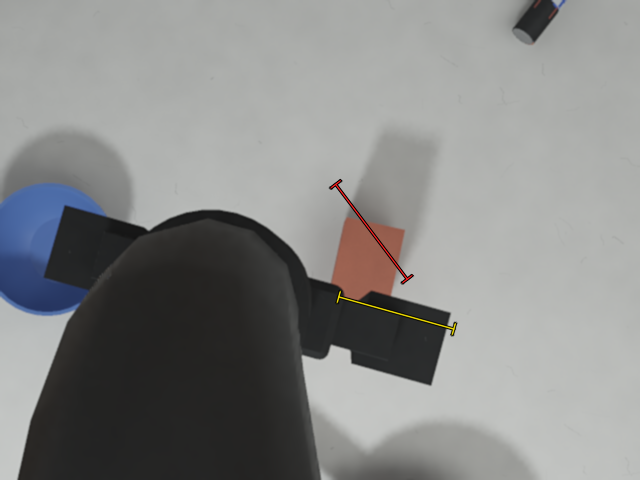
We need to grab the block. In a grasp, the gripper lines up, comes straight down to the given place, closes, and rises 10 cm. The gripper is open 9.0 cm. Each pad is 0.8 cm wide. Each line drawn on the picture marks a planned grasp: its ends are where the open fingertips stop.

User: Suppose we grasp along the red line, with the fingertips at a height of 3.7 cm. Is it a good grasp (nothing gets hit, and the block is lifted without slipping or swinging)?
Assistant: No
